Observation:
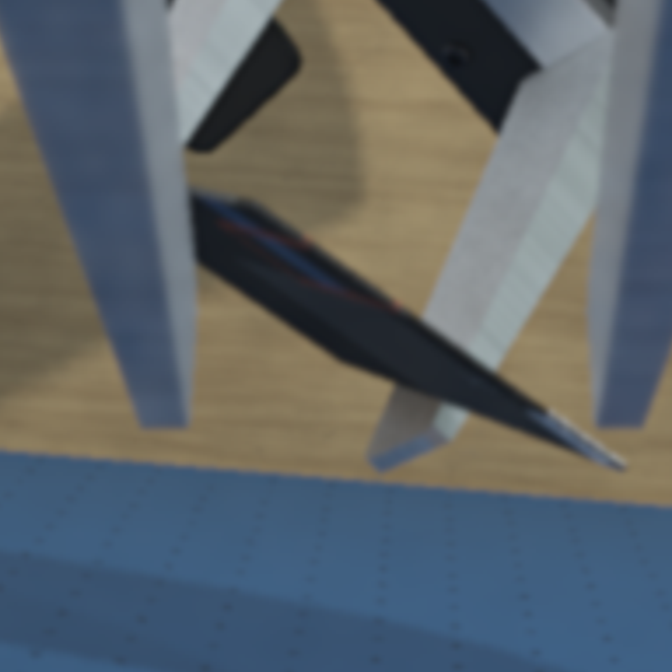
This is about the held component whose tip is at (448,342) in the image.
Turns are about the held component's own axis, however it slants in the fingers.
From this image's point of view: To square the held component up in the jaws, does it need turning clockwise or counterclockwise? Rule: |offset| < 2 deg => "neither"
clockwise
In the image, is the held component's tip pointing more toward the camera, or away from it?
toward
